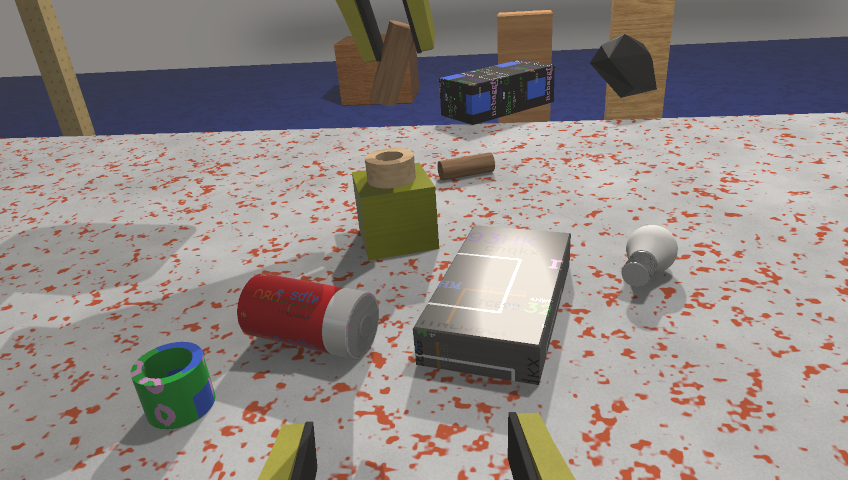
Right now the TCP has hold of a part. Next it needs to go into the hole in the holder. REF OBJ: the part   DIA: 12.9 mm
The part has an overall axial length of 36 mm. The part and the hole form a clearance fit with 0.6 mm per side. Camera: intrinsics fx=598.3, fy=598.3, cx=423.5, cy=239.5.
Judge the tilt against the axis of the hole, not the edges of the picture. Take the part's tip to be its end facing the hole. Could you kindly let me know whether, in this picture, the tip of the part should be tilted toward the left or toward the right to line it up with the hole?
The tip should be tilted toward the right.

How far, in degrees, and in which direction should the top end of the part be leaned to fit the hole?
21° to the left

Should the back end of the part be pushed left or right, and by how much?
Left, 21°

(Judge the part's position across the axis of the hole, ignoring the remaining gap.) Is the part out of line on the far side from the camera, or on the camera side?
On the camera side, 3.8 mm.

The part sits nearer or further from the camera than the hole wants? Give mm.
Nearer, 3.8 mm.

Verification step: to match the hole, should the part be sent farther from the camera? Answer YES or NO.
YES
